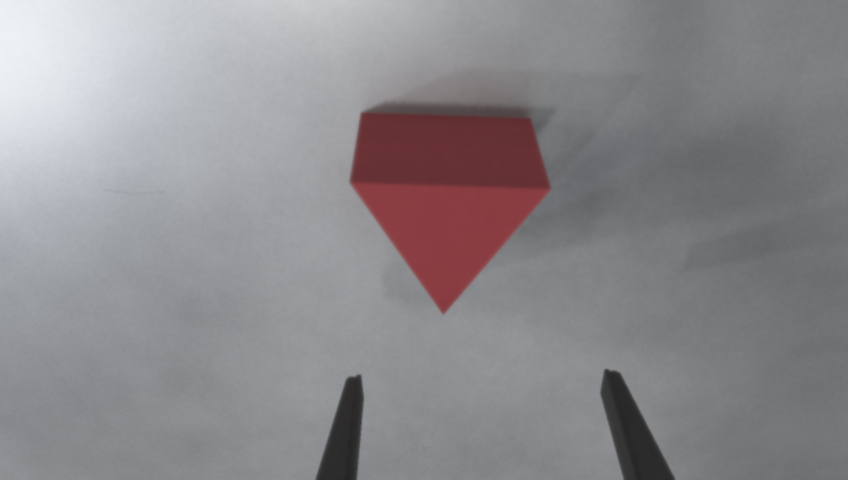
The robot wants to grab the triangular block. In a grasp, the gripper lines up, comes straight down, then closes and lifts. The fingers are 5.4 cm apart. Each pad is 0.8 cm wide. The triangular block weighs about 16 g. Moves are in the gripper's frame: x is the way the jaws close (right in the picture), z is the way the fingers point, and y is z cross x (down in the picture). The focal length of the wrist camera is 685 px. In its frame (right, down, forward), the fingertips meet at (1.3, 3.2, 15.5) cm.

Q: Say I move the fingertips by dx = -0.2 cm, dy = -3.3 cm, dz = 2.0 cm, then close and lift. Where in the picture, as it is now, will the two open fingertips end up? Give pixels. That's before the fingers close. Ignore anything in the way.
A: (348, 215) and (591, 209)

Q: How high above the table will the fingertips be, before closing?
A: 1.2 cm

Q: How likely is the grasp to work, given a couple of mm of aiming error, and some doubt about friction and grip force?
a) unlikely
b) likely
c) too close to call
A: c
